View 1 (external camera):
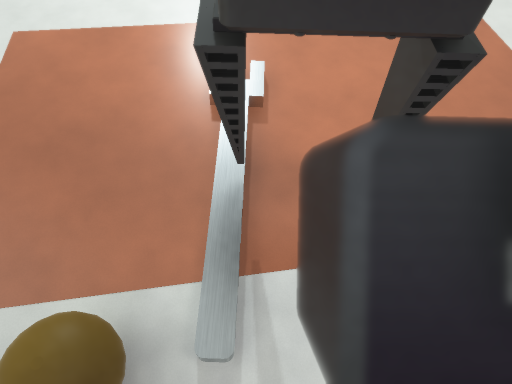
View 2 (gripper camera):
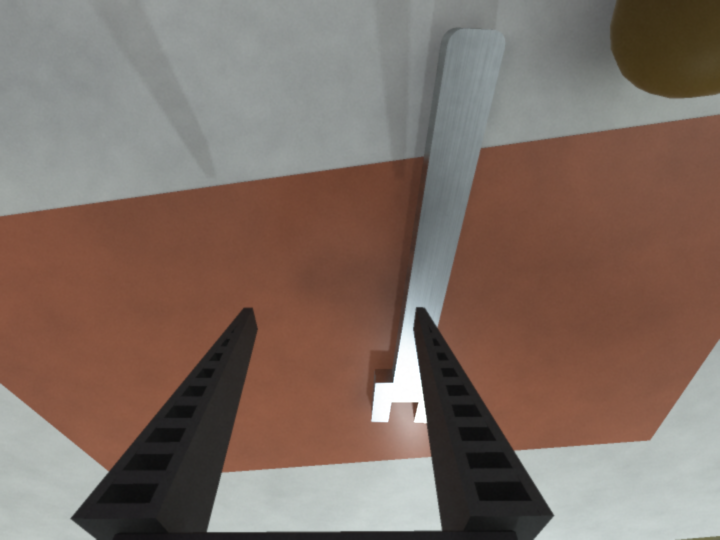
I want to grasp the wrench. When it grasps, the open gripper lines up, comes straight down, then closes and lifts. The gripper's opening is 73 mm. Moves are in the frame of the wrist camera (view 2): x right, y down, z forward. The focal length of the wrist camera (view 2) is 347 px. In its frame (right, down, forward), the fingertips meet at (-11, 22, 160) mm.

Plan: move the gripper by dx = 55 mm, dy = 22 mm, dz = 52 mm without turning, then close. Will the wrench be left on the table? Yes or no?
No
